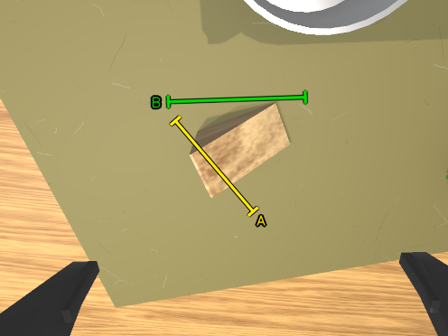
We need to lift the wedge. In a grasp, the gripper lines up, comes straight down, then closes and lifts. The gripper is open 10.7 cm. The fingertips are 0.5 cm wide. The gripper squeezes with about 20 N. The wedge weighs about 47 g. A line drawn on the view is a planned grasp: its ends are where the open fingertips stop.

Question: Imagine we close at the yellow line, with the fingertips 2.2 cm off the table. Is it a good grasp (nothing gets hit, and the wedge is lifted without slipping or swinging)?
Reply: Yes
